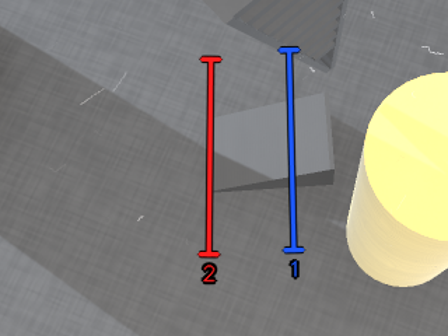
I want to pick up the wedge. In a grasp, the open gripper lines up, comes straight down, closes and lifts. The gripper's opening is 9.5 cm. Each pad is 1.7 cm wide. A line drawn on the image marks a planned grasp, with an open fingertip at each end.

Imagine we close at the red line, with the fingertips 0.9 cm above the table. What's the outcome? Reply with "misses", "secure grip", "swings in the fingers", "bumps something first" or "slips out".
misses
